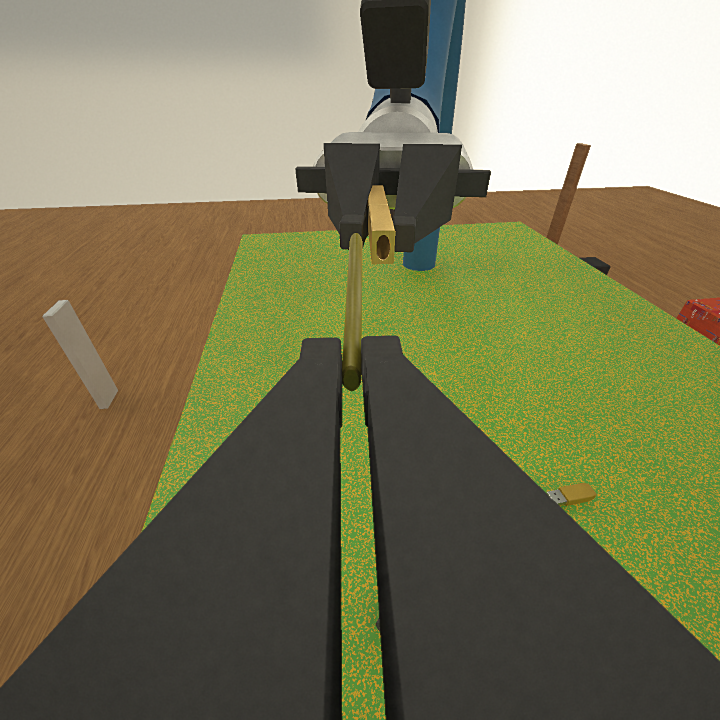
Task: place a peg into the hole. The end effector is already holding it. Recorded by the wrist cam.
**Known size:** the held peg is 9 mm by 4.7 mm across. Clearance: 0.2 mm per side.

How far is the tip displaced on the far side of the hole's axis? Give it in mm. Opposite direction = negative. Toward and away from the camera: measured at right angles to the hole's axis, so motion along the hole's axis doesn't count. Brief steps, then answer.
Tip at [356, 244], hole at [383, 247]
Gap along the axis ≈ 2.2 mm
Pushed straight in, it lands at [355, 241]
Its miss has a component of 9.7 px to the near side
Scale that way ≈ 2.67 px/mm
Offset = 9.7 / 2.67 = 3.6 mm
Answer: -3.6
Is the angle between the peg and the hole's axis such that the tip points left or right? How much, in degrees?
3° right
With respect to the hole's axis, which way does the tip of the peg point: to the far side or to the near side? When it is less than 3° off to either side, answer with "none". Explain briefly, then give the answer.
If it were straight, the peg would be seen about 22° from end-on
It's seen about 28° from end-on
Its back end leans 28 - 22 = 6° to the far side, so its tip points to the near side
Answer: Near side
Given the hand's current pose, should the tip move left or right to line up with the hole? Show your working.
Tip at [356, 244], hole at [383, 247]
Gap along the axis ≈ 2.2 mm
Pushed straight in, it lands at [355, 241]
Its miss has a component of 26.4 px left
Scale that way ≈ 2.76 px/mm
Offset = 26.4 / 2.76 = 9.6 mm
Answer: Right
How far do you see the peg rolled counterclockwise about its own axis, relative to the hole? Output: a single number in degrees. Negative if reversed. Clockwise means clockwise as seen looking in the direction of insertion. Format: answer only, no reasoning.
0
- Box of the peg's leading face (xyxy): [351, 233, 361, 253]
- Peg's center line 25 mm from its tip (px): [354, 284]
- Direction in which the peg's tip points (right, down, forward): [0.01, -0.72, 0.69]
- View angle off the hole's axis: 23°
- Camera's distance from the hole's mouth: 13.8 cm
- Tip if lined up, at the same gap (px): [383, 250]
